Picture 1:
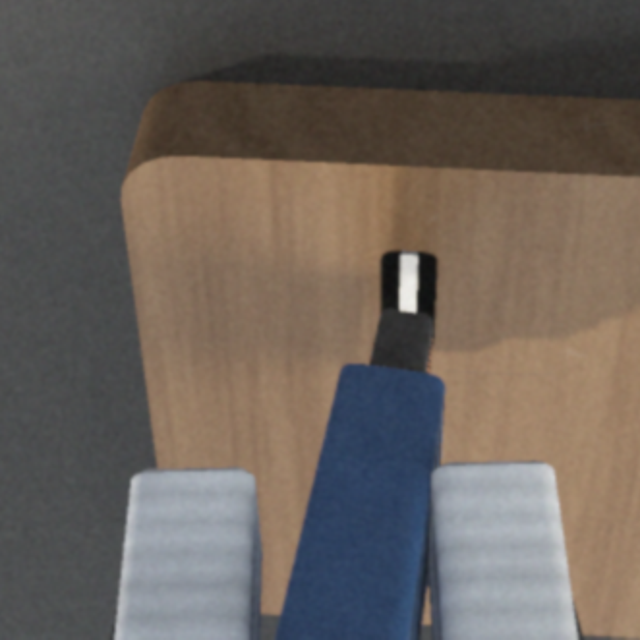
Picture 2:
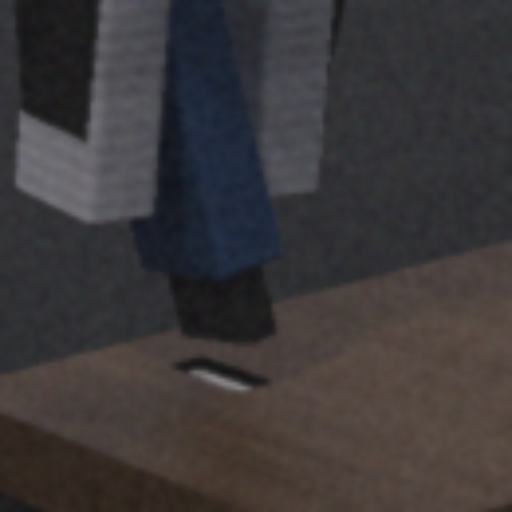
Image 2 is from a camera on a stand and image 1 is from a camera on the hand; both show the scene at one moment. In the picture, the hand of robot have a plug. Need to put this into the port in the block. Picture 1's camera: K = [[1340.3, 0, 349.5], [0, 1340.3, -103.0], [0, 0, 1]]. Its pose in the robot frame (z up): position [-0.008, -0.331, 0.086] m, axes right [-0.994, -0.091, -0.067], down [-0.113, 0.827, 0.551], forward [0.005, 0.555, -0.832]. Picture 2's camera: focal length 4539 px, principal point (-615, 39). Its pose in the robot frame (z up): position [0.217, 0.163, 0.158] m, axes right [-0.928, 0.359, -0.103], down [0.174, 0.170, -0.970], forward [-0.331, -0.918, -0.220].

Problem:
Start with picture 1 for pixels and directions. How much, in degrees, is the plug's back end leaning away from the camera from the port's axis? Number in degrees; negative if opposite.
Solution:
-8
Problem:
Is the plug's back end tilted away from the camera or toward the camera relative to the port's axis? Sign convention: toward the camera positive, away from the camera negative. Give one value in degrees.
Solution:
8
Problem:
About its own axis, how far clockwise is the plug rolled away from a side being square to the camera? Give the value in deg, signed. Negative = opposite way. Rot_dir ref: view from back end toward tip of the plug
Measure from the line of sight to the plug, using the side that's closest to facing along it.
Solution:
-6
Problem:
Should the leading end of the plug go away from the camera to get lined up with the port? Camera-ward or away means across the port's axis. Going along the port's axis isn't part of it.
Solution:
no
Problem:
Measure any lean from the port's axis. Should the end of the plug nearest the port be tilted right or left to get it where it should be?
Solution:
left
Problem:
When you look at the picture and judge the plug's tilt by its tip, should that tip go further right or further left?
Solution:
The tip should go further left.
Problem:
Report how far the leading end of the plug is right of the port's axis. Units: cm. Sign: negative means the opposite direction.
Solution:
0.0
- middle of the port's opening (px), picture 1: (407, 302)
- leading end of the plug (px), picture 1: (404, 365)
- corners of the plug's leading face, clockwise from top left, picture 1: (380, 305), (434, 312), (428, 422), (376, 415)
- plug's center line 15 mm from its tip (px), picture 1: (376, 513)
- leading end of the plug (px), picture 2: (229, 335)
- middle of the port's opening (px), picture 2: (220, 373)
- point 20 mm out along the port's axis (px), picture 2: (208, 191)
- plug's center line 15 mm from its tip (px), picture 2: (196, 199)
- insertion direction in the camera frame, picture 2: [0.10, 0.97, 0.22]
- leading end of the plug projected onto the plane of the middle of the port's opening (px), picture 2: (232, 378)
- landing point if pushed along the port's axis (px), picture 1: (406, 319)
